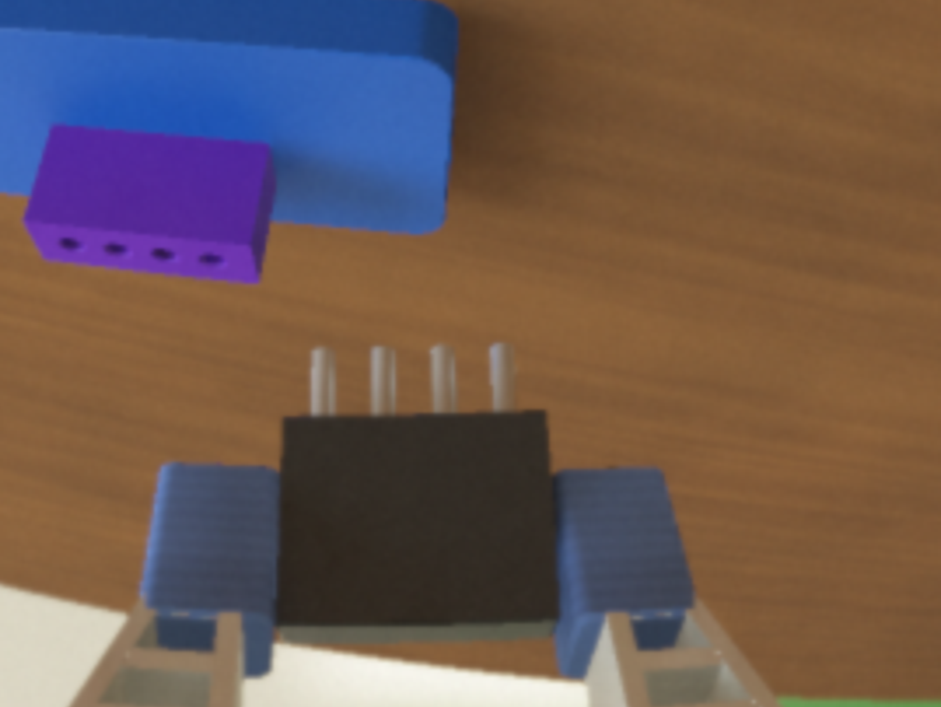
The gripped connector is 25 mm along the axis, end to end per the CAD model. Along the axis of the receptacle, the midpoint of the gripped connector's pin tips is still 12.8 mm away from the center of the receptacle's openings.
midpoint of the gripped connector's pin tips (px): (413, 350)
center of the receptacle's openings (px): (141, 253)
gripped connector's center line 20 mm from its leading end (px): (416, 574)
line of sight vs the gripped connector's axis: 63°
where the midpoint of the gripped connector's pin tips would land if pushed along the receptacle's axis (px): (427, 221)
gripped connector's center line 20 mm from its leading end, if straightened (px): (385, 578)

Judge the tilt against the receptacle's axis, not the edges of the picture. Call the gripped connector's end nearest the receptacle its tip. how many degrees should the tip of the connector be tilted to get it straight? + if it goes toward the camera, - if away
+6°

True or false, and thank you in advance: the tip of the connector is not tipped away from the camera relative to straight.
False

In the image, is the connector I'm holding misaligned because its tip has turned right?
No

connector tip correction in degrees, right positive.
6

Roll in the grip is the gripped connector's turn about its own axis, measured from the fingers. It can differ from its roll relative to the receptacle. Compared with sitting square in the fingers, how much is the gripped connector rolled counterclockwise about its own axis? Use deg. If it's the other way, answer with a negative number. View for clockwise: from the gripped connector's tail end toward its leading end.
5

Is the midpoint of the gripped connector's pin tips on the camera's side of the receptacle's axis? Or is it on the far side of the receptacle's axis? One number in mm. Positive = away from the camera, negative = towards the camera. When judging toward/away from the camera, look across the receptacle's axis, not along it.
-17

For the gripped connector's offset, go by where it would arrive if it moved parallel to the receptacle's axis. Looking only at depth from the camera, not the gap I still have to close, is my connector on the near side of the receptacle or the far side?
It's on the near side.

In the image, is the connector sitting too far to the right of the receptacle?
Yes

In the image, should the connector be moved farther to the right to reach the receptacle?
No
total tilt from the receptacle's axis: 8°
